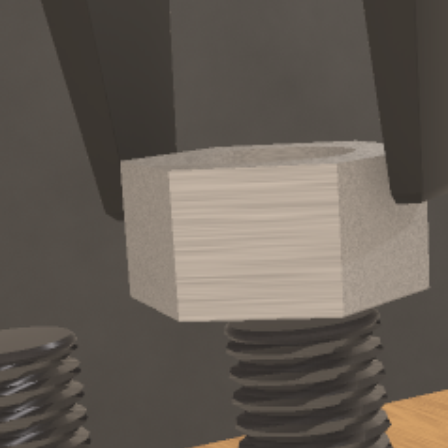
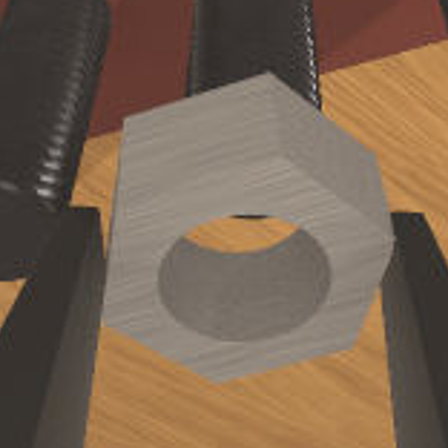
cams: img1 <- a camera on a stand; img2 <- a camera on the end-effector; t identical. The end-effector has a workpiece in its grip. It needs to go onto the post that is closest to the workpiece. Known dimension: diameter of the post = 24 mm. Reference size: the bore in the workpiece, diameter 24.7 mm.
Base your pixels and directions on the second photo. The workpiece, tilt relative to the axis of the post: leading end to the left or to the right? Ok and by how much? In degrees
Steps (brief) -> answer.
Leading end at (238, 193)
20 mm back along its center line: (244, 280)
If it were straight, that would be at (236, 280)
The difference has a component of 8.4 px to the right
At about 7.05 px/mm, that's 8.4 / 7.05 = 1.2 mm
Its rear end leans asin(1.2 / 20) = 3° that way, so its leading end points to the left
Final answer: 3° left

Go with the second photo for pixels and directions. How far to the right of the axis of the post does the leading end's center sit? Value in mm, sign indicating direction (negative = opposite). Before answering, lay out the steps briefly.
Leading end at (238, 193), post at (252, 166)
Gap along the axis ≈ 3.9 mm
Pushed straight on, it lands at (238, 178)
Its miss has a component of 13.6 px to the left
Scale that way ≈ 6.26 px/mm
Offset = 13.6 / 6.26 = 2.2 mm
Final answer: -2.2

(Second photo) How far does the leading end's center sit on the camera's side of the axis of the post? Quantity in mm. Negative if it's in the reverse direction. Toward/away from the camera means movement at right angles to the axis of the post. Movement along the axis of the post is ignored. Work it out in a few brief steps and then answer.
The second photo: leading end at (238, 193), post at (252, 166)
The first photo: leading end at (277, 293), post at (301, 315)
Let g be the gap along the axis, d the offset away from the second photo's camera, and s the offset to the right in the second photo
s ≈ -2.2 mm
In the second photo it looks 4.3 mm out along the axis: 0.59 g + 0.81 d + 0.01 s = 4.3
In the first photo it looks 3.6 mm out along the axis: 0.98 g - 0.16 d - 0.08 s = 3.6
Solving: g = 3.9 mm, d = 2.5 mm
Final answer: -2.5

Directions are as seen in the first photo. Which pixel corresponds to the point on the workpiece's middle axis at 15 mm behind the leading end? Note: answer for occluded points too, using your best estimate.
(272, 191)

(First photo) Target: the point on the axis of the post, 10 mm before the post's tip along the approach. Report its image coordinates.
(293, 249)

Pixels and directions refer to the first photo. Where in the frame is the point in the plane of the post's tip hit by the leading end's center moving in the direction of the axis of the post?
(280, 319)

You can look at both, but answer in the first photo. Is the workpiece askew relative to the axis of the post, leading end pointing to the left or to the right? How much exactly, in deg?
3° left

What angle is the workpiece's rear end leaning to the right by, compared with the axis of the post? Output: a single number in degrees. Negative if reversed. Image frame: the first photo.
+3

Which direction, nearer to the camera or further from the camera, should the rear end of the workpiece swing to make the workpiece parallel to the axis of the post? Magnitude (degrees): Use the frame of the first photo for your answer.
1° further
